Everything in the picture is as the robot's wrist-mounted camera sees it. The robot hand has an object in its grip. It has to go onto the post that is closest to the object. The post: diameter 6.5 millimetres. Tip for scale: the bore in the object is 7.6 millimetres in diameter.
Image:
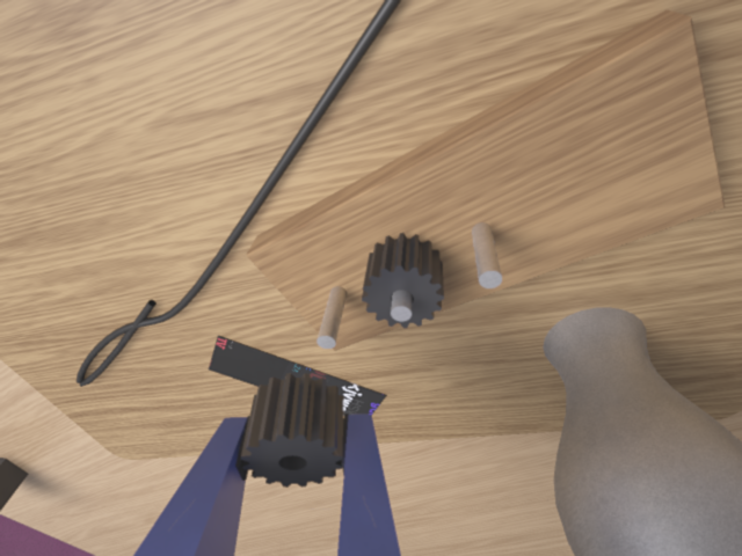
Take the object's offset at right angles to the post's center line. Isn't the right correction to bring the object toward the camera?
Yes
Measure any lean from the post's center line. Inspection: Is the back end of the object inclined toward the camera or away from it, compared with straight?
The back end is inclined 2° toward the camera.
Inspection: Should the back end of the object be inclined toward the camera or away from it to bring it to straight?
The back end should be inclined 2° away from the camera.
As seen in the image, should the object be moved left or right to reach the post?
Right
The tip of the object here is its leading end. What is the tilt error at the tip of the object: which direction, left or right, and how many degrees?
Left, 8°
